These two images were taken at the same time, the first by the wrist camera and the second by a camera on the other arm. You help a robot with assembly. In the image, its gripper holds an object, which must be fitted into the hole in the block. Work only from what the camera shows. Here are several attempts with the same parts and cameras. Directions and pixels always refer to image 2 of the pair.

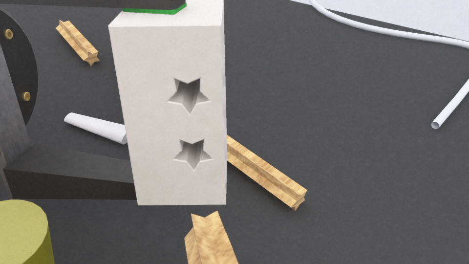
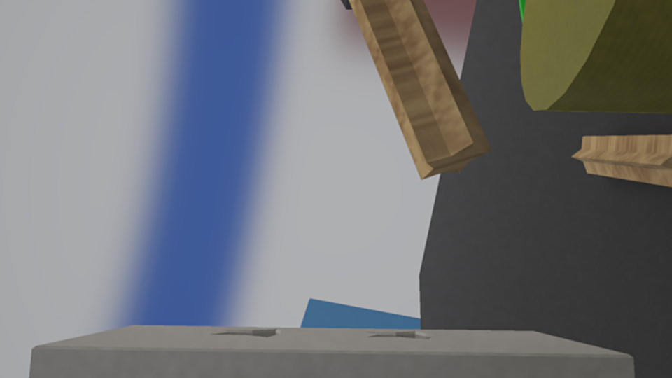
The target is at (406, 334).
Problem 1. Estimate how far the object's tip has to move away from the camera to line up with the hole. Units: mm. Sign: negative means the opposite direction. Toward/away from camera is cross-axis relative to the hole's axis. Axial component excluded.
-7.9
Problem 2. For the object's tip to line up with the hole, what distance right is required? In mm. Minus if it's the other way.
-8.8
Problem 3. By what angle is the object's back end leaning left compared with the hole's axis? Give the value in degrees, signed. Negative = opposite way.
20
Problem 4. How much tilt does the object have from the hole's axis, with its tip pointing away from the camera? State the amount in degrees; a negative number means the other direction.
-8
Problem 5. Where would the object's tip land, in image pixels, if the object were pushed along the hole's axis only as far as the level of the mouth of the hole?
(457, 332)
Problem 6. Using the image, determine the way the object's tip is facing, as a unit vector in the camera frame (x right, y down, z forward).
[0.31, 0.89, -0.33]

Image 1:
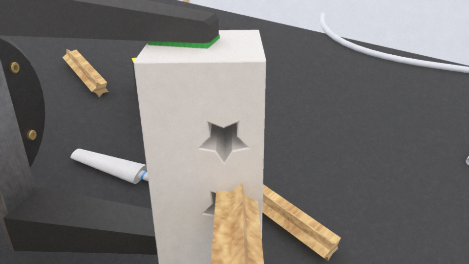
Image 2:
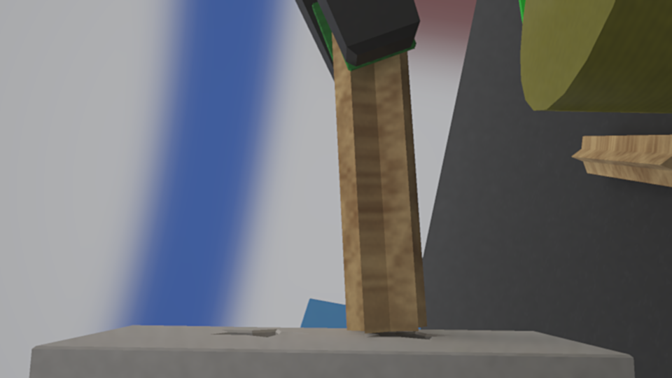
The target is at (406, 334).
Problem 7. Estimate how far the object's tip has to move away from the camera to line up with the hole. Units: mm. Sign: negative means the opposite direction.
-3.0
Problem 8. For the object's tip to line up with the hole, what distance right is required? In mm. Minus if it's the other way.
3.2
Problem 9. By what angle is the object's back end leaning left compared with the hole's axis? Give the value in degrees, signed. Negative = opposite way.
4
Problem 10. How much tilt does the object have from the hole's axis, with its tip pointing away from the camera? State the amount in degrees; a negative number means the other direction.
0
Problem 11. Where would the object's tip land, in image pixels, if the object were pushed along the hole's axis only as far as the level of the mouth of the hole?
(388, 332)
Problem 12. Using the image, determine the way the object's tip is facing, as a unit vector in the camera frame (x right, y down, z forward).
[0.05, 0.99, -0.16]

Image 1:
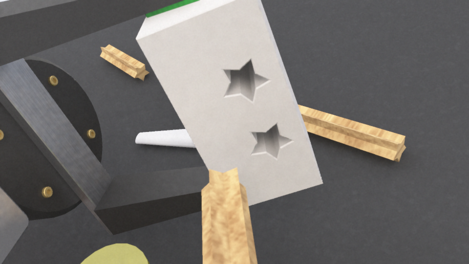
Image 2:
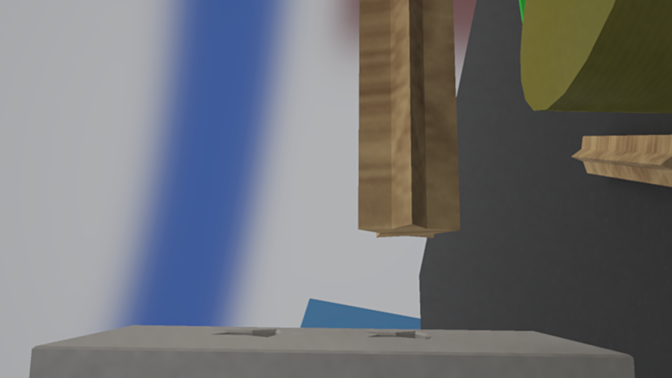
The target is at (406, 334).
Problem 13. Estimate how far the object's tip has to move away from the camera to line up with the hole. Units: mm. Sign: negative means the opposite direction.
17.1
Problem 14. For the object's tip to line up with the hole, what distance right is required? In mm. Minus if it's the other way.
-0.2
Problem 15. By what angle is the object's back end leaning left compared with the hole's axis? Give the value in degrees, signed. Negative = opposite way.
0
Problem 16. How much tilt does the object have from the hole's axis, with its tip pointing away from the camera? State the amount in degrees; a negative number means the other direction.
-3
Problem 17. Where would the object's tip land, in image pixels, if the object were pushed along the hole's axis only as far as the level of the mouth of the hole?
(408, 345)
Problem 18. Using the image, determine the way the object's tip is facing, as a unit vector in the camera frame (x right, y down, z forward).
[-0.01, 0.98, -0.21]

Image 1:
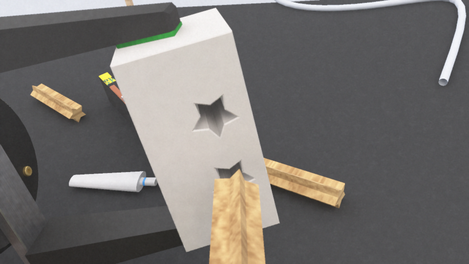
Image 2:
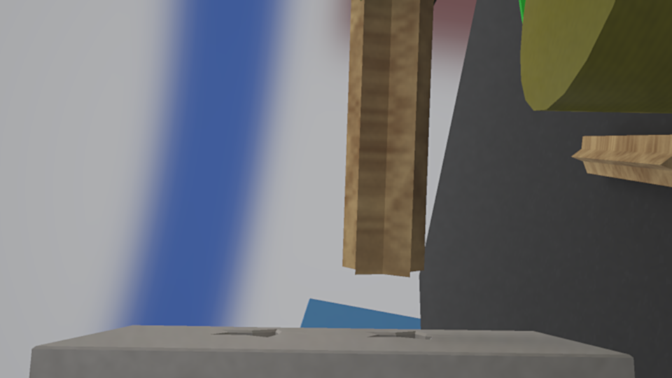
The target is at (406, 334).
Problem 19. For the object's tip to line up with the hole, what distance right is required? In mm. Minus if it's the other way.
4.1
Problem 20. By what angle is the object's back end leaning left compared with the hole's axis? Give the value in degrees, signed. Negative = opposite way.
-2
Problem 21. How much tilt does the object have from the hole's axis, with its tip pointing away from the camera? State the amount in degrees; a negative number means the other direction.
10
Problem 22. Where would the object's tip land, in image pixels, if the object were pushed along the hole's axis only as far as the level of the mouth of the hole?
(382, 334)
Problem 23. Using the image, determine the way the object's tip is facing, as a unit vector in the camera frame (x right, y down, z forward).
[-0.03, 1.00, 0.02]
